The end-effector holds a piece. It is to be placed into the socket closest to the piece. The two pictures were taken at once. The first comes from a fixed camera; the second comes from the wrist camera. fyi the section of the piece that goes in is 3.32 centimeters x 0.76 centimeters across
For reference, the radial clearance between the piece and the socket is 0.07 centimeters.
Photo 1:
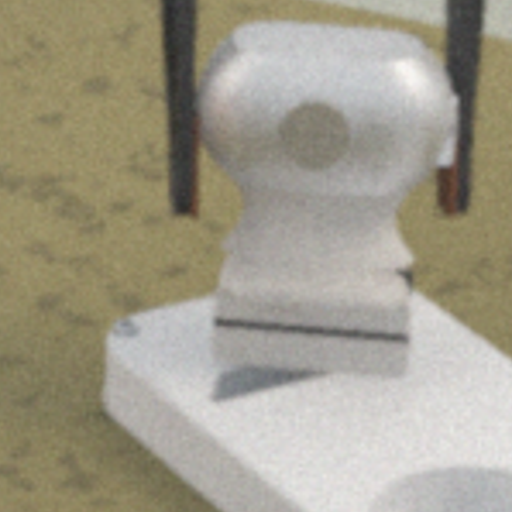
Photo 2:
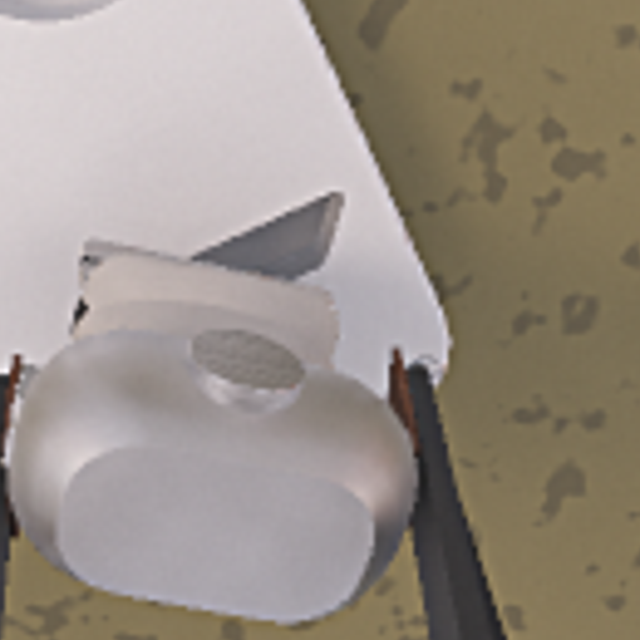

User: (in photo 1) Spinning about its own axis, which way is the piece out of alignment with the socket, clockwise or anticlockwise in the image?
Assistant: It's out clockwise.

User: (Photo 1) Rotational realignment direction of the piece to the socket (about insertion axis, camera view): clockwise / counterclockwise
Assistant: counterclockwise

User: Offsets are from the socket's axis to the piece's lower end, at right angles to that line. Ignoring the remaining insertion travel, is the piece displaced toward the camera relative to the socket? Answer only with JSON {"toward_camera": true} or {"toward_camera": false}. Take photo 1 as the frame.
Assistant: {"toward_camera": false}

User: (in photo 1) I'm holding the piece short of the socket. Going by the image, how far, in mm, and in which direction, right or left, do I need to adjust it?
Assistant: 3.8 mm, left

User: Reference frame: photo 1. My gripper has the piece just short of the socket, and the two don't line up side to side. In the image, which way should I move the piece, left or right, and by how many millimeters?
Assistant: Left, 3.8 mm

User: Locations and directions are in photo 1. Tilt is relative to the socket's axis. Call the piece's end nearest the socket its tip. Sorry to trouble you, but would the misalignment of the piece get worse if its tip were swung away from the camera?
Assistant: No
